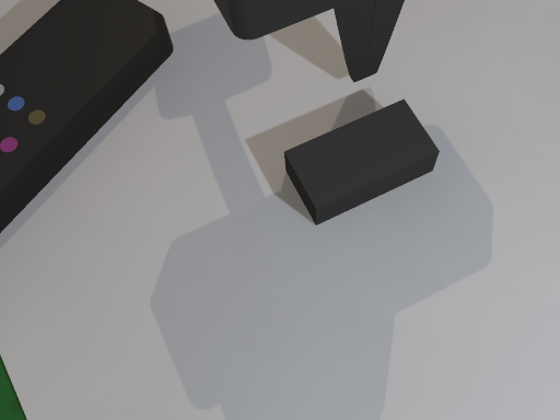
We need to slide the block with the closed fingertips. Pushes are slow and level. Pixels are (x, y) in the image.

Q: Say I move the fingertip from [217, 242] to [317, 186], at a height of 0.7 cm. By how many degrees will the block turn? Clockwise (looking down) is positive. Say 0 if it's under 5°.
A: 0
